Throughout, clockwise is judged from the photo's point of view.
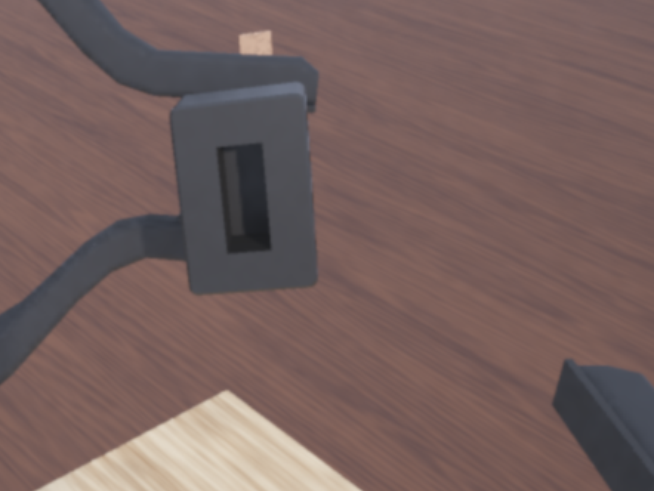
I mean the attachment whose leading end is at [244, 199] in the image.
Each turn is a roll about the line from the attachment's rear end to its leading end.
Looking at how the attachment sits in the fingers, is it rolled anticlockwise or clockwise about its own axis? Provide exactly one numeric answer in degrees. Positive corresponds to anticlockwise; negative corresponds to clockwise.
9.8
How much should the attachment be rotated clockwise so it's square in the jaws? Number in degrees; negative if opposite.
9.8
